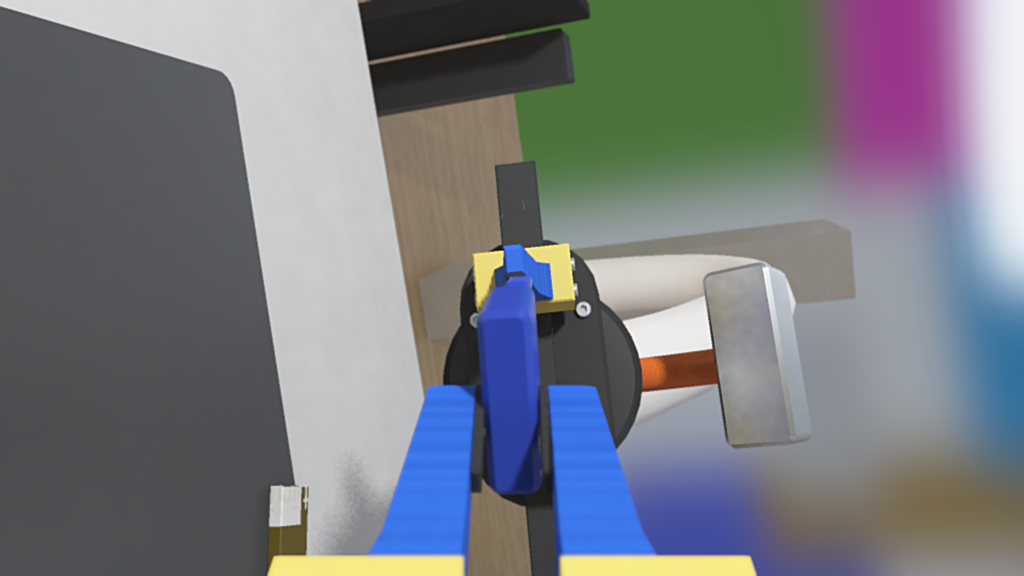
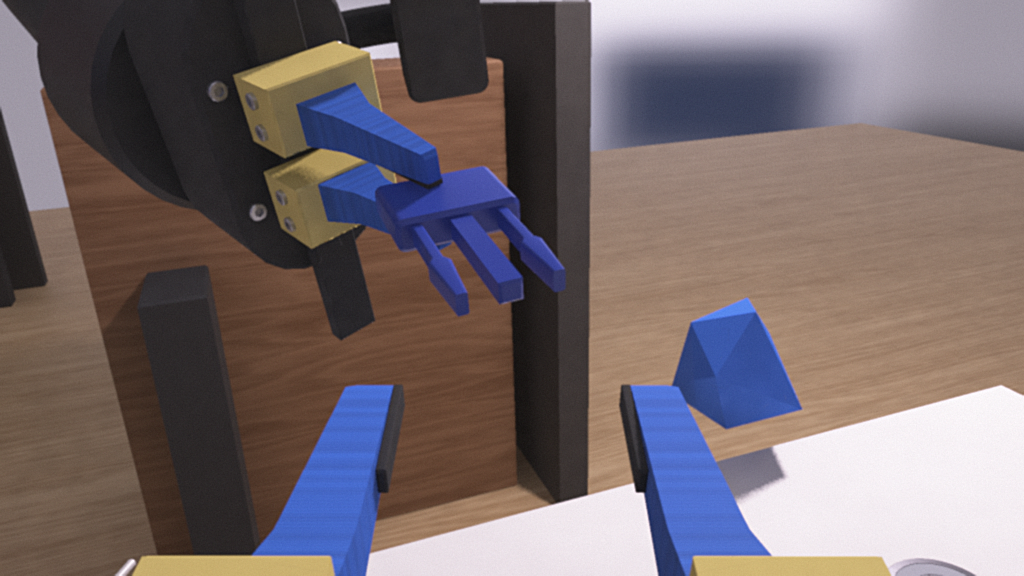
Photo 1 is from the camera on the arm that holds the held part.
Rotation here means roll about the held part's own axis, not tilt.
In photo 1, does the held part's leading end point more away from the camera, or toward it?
Away
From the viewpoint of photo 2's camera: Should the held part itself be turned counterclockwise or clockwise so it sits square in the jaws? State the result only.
Counterclockwise
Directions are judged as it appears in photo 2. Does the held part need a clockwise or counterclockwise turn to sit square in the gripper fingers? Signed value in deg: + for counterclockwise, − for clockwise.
3.9
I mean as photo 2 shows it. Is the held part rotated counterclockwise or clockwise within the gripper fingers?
Clockwise
